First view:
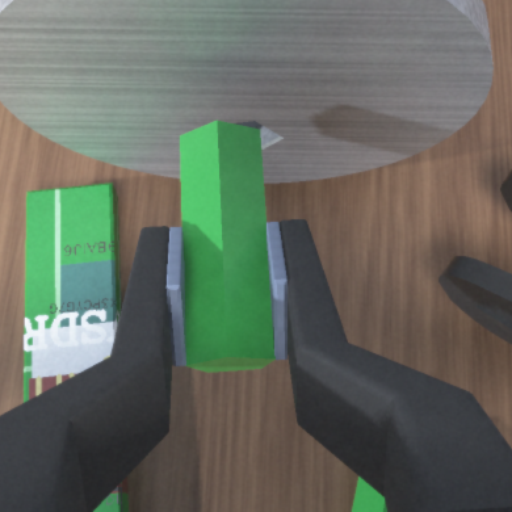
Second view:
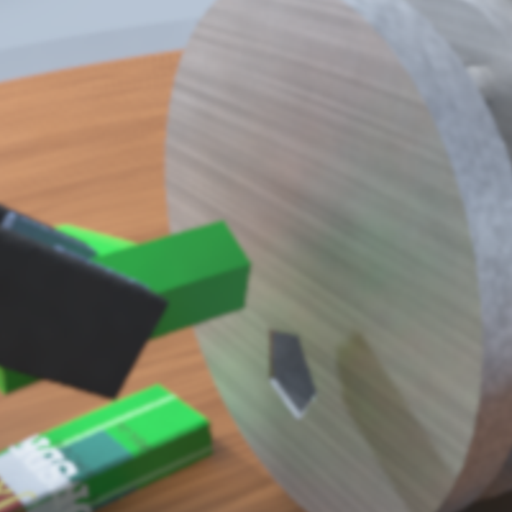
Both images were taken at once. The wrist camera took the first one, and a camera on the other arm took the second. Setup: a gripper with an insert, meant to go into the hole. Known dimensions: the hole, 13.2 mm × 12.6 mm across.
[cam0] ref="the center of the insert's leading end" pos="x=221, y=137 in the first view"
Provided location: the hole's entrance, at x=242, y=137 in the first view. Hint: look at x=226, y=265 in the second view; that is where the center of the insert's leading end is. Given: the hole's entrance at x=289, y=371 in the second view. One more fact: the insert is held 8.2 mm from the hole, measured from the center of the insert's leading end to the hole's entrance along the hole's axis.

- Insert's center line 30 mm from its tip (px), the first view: x=230, y=331
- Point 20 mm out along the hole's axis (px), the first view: x=238, y=244
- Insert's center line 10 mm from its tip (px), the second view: x=161, y=285
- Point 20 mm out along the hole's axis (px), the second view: x=165, y=412
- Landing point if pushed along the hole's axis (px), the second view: x=279, y=251
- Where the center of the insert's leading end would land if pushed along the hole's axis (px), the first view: x=223, y=91

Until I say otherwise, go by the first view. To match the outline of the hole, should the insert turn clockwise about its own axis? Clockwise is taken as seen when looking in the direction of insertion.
Yes

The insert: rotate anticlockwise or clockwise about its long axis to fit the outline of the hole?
Clockwise

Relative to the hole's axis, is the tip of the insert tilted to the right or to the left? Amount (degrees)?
Left, 5°

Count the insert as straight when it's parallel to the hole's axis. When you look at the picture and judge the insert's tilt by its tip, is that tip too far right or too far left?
The tip is too far left.

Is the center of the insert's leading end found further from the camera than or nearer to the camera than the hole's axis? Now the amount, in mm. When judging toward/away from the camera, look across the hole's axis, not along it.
Nearer, 18.0 mm

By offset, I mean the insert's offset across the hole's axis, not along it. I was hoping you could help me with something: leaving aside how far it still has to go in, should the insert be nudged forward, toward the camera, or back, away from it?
back

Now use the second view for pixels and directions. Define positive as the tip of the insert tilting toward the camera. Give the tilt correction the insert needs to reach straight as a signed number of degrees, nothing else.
4

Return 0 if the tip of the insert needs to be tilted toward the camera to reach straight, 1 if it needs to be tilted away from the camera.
0

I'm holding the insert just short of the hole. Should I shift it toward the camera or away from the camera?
I should shift it away from the camera.

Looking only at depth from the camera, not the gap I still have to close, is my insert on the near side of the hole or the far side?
It's on the near side.
